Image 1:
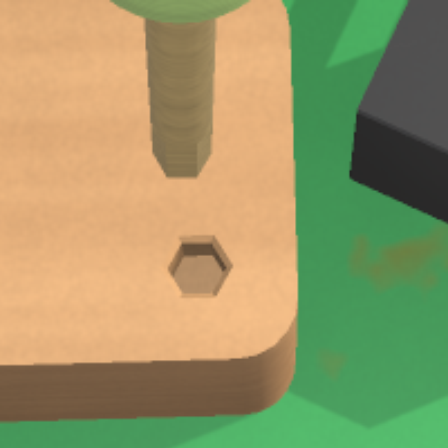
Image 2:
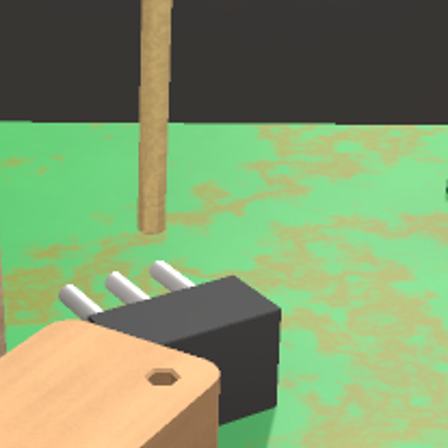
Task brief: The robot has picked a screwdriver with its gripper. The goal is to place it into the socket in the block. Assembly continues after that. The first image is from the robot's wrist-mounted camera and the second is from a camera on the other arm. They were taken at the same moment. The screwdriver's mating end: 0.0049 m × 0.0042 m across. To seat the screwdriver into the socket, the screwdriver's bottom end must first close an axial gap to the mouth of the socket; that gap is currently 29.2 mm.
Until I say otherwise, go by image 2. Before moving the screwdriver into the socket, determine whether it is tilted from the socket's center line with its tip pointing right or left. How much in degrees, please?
1.2 degrees left

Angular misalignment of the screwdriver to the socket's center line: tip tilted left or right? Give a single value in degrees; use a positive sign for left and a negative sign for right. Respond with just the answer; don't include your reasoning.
1.2
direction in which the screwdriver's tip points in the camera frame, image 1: [-0.04, 0.11, 0.99]
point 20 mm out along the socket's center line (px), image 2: [163, 280]

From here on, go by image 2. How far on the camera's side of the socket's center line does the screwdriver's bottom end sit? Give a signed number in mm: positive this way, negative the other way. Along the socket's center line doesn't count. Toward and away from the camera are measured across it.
-1.4

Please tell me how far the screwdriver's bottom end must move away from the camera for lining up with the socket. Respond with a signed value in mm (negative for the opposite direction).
-1.4
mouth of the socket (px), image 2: [162, 376]
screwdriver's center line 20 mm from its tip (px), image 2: [153, 122]
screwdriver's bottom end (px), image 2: [151, 230]

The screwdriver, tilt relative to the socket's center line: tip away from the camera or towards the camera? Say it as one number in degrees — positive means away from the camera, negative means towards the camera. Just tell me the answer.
-2.2

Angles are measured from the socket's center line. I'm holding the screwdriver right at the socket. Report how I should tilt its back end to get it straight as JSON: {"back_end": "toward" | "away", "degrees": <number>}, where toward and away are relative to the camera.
{"back_end": "toward", "degrees": 2.2}

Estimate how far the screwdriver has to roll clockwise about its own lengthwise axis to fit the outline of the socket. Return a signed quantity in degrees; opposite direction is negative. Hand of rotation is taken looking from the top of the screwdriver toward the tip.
-1.7
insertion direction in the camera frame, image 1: [0.00, 0.10, 0.99]
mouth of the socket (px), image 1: [196, 266]
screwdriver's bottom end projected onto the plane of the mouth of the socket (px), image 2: [151, 372]

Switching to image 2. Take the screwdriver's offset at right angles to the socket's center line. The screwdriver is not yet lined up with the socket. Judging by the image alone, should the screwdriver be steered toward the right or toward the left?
Toward the right

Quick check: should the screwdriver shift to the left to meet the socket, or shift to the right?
It should shift to the right.
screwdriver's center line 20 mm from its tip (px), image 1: [181, 74]
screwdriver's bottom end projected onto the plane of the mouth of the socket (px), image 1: [196, 240]
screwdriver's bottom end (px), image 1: [182, 154]

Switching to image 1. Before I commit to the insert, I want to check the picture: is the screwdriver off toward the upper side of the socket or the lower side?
It's off toward the upper side in the picture.

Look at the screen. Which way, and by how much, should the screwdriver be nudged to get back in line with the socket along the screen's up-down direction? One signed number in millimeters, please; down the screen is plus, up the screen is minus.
+2.5 mm
